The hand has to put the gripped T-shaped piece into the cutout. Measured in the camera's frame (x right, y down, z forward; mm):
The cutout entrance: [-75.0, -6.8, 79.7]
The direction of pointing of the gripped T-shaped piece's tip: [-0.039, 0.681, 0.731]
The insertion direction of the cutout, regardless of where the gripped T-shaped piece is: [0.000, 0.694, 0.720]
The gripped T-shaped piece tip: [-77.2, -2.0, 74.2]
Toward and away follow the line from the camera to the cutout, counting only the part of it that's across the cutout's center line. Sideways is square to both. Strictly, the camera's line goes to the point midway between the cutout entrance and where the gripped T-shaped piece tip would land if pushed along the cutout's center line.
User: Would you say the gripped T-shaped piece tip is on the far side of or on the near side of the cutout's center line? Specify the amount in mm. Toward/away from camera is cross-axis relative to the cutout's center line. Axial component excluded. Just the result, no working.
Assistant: 2.6 mm to the near side
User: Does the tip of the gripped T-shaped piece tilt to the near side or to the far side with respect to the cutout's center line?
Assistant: far side
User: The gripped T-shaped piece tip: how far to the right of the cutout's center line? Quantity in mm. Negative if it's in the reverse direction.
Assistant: -7.1
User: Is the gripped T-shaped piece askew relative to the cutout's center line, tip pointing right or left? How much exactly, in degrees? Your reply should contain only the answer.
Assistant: 1 degree left
